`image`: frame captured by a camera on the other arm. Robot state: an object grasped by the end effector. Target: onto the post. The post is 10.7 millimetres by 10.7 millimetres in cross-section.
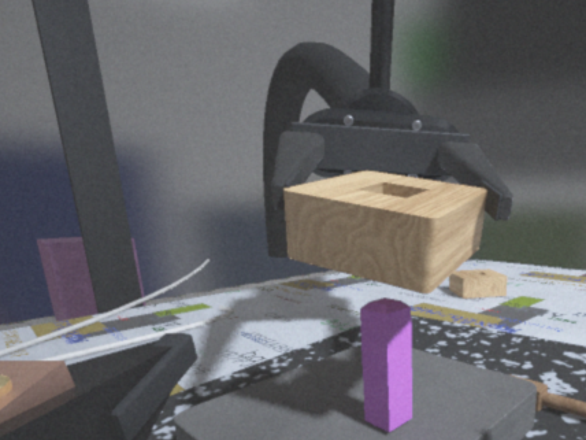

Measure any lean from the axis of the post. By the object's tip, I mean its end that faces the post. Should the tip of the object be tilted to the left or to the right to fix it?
The tip should be tilted to the right.
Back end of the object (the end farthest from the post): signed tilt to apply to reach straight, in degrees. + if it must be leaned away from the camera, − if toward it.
13°
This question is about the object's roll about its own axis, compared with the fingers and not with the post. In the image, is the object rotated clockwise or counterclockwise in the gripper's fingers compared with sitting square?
clockwise
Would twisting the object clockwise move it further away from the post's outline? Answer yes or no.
No
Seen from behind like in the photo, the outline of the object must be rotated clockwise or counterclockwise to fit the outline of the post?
clockwise
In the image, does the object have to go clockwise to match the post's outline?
Yes.
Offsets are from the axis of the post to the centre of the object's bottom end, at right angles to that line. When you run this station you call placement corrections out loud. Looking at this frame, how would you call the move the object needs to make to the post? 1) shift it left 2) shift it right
1
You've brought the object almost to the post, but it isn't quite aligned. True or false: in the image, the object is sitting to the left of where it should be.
False
